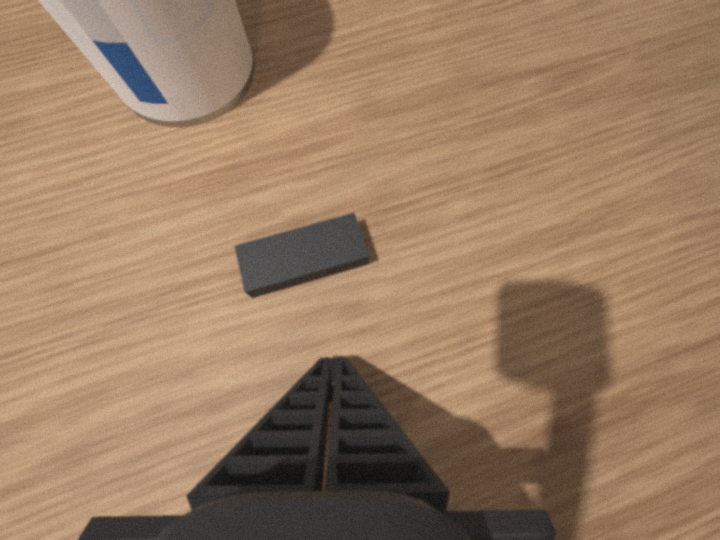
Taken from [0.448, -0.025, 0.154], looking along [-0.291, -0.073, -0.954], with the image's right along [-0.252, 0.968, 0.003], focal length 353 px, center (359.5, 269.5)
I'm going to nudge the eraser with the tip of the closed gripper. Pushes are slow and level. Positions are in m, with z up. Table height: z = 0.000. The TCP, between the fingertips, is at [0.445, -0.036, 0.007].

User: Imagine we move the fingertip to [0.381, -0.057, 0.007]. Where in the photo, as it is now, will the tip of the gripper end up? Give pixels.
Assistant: [329, 216]

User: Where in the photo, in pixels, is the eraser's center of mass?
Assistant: [303, 255]

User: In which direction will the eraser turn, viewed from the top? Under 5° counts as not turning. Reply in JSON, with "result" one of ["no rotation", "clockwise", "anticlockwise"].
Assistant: {"result": "anticlockwise"}
